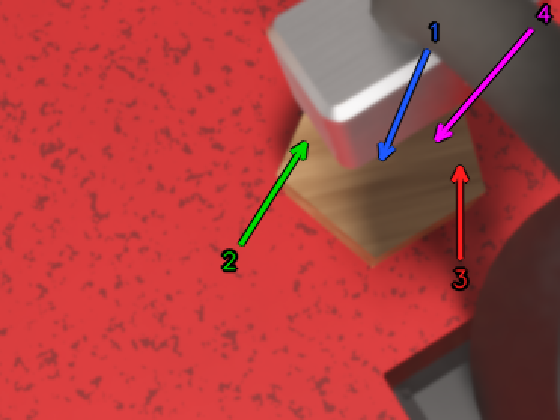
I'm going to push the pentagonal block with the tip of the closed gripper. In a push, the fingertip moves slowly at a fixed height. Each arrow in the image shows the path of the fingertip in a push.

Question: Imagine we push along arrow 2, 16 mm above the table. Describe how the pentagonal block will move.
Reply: It slides, and turns clockwise by about 30° (seen from above).

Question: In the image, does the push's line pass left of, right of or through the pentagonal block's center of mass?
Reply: Left of it

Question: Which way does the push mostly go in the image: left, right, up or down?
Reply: up

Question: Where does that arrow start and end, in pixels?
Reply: From [241, 243] to [304, 144]
